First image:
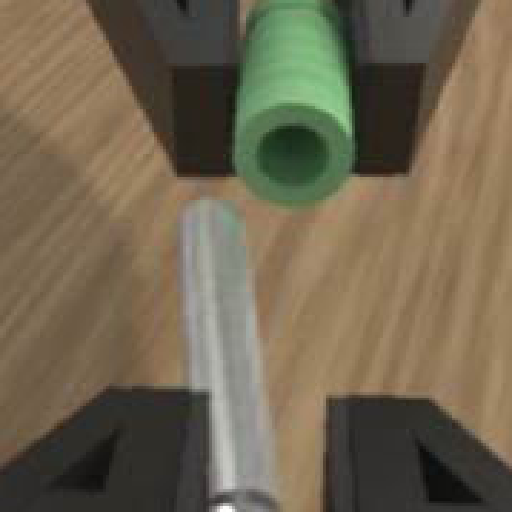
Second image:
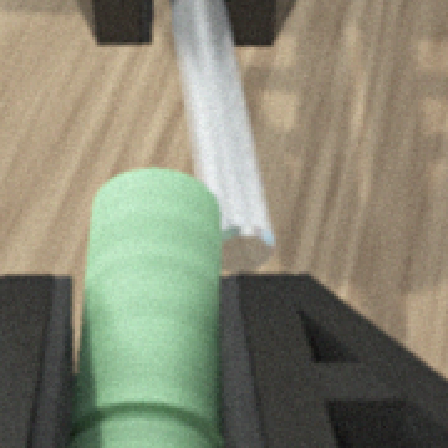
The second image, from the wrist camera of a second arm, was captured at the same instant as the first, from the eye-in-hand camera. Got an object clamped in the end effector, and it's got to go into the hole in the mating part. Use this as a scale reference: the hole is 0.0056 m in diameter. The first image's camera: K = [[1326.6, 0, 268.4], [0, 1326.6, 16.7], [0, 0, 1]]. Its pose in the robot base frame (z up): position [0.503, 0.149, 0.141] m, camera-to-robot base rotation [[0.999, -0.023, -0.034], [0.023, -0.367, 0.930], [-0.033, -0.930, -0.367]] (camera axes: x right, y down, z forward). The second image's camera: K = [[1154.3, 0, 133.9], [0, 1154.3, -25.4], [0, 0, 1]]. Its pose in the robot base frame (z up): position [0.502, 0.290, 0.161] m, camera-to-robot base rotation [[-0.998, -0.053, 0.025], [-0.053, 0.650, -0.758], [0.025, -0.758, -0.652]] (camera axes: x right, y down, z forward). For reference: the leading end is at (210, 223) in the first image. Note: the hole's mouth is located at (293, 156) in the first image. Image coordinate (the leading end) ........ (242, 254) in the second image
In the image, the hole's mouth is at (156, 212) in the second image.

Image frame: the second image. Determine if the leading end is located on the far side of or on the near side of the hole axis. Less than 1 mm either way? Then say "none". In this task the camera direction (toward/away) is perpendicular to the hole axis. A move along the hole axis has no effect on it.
far side

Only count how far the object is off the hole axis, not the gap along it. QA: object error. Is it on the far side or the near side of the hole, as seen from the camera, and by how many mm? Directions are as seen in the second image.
Far side, 5.7 mm

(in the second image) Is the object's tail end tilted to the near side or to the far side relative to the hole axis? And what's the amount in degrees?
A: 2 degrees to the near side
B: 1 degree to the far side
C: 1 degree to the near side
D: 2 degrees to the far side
D

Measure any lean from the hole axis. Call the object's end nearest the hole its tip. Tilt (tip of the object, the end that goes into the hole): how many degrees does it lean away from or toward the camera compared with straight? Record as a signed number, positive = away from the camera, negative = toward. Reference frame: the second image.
-2°

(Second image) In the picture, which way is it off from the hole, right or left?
right

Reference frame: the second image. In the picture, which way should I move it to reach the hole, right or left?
left

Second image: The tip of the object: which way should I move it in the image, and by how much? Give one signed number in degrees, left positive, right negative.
7°

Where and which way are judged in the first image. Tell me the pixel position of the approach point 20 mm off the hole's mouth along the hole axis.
(291, 317)

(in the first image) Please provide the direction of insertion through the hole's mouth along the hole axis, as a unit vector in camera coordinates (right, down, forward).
[0.02, -0.41, 0.91]

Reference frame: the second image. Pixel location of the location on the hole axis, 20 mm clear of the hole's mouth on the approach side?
(165, 29)

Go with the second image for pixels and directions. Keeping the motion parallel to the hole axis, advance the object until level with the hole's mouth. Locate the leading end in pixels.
(242, 264)

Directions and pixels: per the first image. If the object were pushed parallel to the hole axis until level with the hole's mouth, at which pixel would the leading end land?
(210, 216)
